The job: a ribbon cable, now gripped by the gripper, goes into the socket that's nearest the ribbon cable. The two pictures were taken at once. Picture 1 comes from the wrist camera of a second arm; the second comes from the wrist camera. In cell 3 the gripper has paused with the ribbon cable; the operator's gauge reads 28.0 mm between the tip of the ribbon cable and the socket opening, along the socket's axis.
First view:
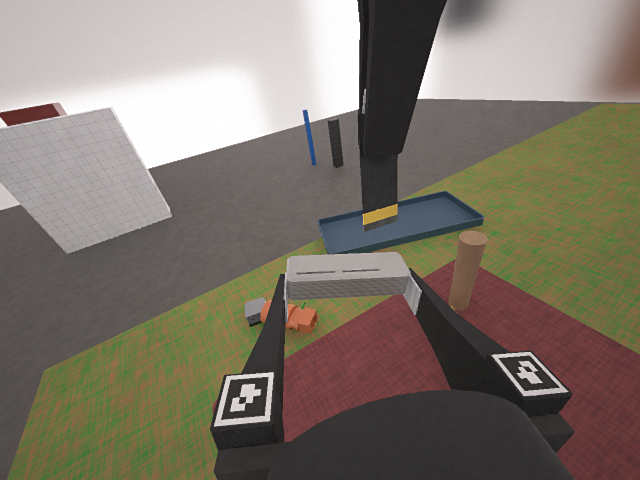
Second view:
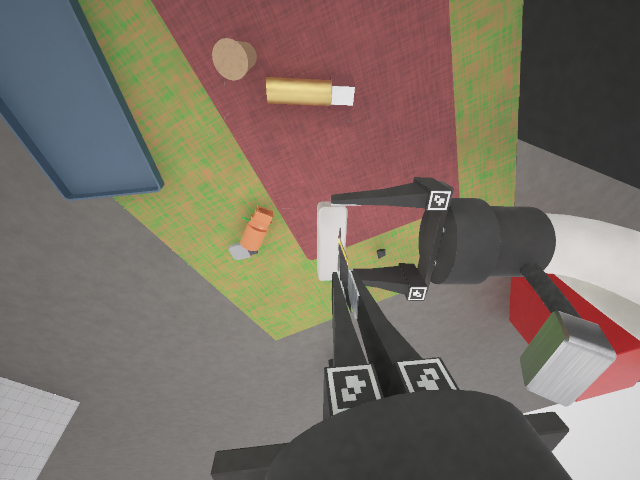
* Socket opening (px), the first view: [361, 270]
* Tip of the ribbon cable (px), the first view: [380, 226]
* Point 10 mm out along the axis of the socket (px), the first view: [363, 256]
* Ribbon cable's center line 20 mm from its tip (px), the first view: [380, 189]
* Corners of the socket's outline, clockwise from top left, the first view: [342, 270], [379, 268], [380, 270], [342, 271]
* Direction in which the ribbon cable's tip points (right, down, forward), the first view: [0.12, 0.88, 0.46]
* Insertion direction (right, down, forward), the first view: [-0.02, 0.83, 0.56]
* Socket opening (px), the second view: [339, 239]
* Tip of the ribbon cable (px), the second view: [342, 246]
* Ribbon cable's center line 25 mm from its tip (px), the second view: [344, 267]
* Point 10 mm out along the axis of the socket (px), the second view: [341, 245]
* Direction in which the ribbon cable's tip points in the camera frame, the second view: [0.02, -0.58, 0.81]
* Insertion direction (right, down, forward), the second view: [-0.11, -0.47, 0.87]
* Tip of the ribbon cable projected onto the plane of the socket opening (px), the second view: [337, 231]
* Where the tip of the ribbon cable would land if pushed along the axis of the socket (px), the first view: [374, 266]
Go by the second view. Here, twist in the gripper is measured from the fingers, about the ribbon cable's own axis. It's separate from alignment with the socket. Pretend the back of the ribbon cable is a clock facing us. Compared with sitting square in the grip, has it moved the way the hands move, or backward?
It has moved backward, 21°.
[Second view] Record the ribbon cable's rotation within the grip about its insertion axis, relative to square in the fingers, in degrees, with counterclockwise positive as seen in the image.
+21°
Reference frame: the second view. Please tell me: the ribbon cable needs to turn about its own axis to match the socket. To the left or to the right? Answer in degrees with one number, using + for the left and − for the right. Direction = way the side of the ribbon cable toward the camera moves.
-20
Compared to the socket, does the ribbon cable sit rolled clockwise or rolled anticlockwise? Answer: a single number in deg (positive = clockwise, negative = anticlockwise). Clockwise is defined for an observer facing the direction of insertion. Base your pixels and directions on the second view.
-20
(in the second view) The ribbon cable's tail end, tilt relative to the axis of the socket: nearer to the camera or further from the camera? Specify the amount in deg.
Further, 5°
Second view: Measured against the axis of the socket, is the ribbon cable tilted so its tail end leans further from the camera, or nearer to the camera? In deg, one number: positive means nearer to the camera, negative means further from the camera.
-5
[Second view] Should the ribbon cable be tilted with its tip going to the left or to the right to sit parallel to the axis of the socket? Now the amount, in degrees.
Left, 10°
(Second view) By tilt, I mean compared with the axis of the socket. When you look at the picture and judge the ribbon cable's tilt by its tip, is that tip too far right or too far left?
The tip is too far right.
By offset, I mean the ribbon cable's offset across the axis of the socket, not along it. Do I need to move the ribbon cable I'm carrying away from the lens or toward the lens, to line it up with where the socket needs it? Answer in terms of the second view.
I need to move it away from the lens.
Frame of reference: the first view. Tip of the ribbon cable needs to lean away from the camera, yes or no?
Yes
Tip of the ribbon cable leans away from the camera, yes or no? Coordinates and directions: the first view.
No
